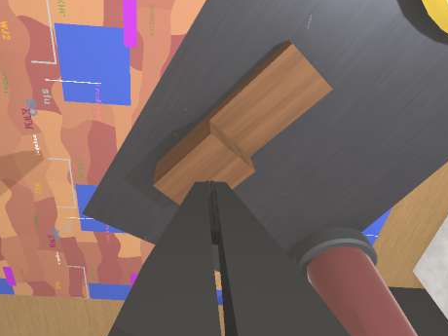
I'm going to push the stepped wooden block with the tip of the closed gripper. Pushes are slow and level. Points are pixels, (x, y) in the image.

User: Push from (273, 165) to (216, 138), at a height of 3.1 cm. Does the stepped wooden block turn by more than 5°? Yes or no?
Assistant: No
